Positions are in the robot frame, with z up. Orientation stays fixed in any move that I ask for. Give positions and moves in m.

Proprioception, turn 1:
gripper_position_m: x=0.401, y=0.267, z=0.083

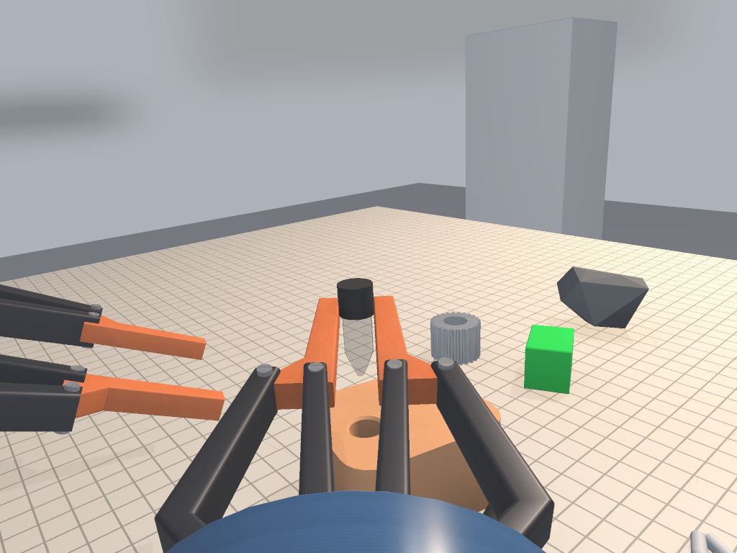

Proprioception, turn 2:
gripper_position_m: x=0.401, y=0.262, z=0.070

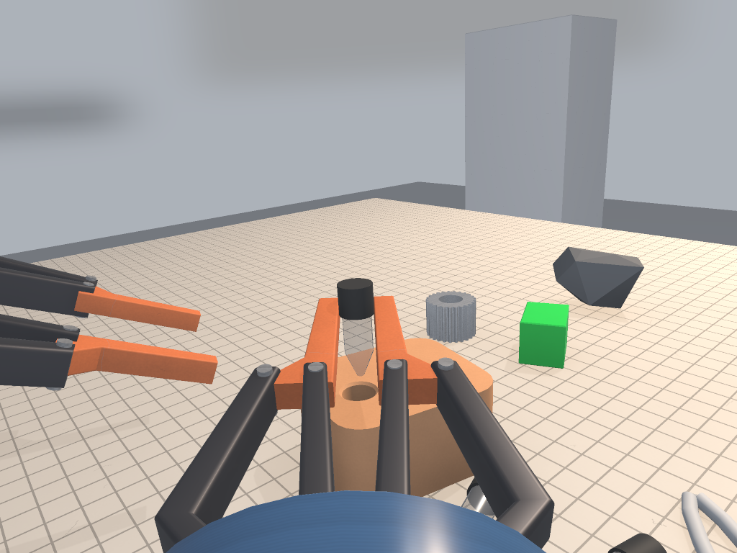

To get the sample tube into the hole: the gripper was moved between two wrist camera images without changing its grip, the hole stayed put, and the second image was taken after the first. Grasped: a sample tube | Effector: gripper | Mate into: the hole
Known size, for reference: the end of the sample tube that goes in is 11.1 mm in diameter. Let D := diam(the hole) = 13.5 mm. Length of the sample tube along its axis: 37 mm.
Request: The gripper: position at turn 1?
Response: x=0.401, y=0.267, z=0.083
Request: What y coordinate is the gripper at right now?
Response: 0.262 m
